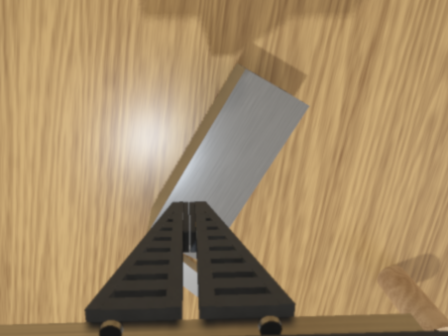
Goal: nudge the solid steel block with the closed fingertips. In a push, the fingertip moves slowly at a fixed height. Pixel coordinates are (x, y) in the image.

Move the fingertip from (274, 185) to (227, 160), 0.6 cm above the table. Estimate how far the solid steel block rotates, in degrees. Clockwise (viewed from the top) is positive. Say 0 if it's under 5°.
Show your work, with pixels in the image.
In the image, it goes mostly left.
The center of mass is at (221, 163). Projected to the push's height, it's at (219, 156).
The push's line passes through the center of mass.
Pushing left, through the center of mass, slides it with almost no turn.
Answer: 0
